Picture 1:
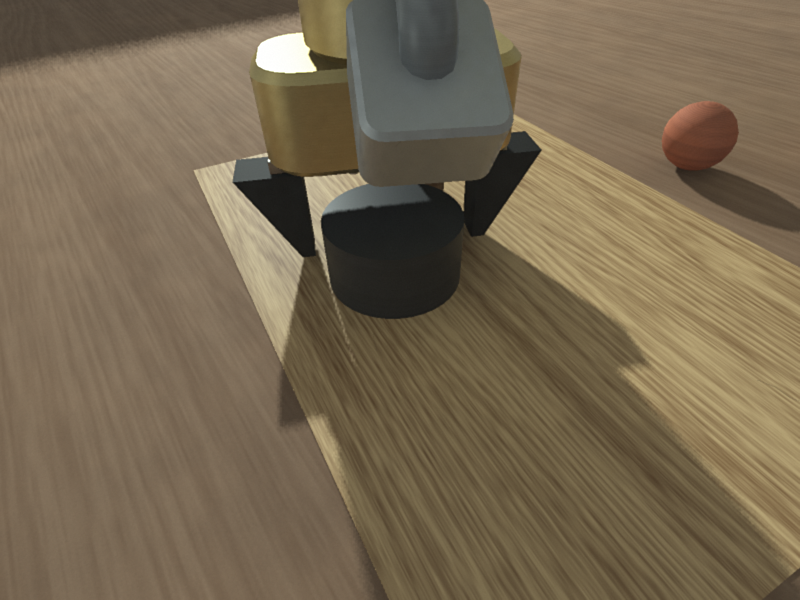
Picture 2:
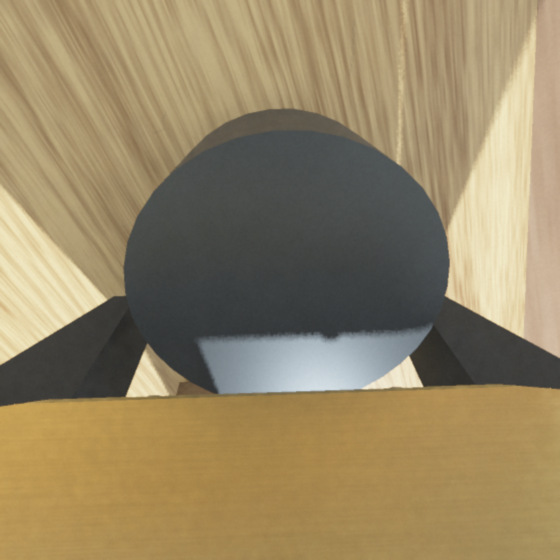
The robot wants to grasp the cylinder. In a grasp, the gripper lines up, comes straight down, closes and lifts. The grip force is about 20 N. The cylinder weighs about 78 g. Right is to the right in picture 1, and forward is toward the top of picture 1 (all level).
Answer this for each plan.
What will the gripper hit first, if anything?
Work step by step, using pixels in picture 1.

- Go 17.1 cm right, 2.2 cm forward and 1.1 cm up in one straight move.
Path of the gripper's tip: (392, 237) to (728, 188)
Height above the table: 0.3 cm to 1.4 cm
After 0.9 cm, a finger hits the cylinder at (327, 205).
Answer: The cylinder
